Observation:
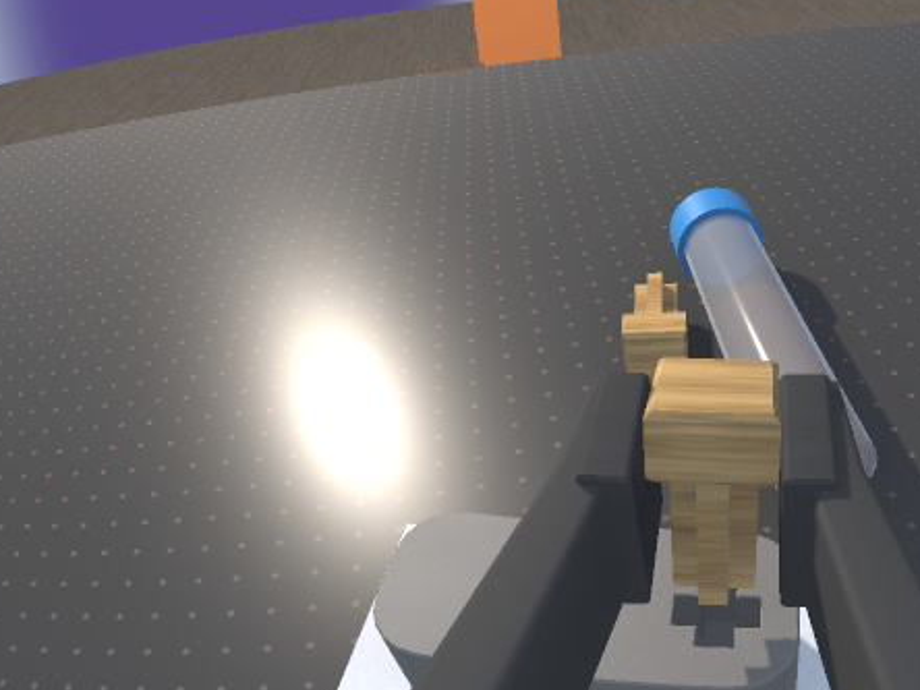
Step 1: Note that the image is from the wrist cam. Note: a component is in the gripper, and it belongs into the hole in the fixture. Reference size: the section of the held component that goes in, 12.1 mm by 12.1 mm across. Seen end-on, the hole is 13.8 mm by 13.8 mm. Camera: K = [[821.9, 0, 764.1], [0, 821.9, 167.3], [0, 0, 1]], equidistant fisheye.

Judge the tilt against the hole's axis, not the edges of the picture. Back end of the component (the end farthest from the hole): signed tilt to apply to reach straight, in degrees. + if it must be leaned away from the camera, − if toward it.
-12°

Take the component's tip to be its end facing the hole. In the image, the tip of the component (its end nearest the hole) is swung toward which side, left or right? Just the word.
left
